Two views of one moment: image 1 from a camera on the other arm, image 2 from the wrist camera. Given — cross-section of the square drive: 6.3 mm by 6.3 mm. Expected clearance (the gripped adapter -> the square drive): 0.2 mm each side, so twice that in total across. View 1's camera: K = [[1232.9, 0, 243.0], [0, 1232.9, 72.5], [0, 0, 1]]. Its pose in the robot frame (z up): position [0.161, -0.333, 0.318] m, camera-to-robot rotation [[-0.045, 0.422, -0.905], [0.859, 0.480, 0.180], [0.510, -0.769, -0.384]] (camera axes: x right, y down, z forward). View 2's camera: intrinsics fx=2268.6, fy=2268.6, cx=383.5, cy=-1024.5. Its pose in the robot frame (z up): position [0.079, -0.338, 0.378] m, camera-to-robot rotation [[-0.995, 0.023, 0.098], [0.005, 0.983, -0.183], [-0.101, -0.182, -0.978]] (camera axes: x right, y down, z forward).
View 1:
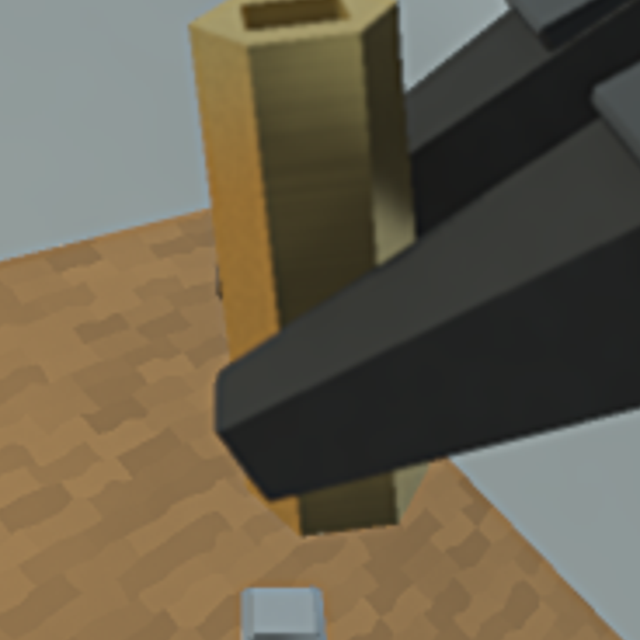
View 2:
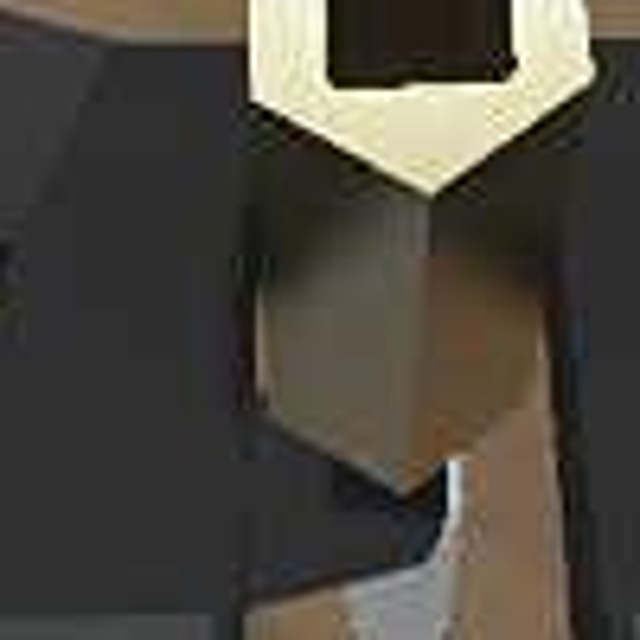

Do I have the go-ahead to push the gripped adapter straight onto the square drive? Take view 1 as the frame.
Not yet. Swing the gripped adapter's tail end 6 degrees right, pivoting on its leading end. Roll it 3 degrees clockwise, as seen from its tail end. Shift the gripped adapter 3.9 mm left. Then slide it straight on.
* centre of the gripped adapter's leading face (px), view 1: [338, 480]
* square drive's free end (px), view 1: [283, 609]
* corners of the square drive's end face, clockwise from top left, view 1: [248, 585], [315, 584], [320, 635], [250, 636]
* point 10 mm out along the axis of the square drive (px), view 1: [285, 504]
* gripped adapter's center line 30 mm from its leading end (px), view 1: [302, 100]
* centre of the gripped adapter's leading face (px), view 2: [393, 326]
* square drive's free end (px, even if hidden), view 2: [395, 289]
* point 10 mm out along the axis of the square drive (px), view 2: [395, 243]
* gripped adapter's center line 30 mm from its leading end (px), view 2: [411, 59]
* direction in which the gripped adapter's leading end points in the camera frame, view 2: [-0.02, 0.74, 0.68]
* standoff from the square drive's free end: 12.2 mm
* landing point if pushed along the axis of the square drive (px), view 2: [394, 377]
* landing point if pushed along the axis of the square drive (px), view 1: [334, 610]
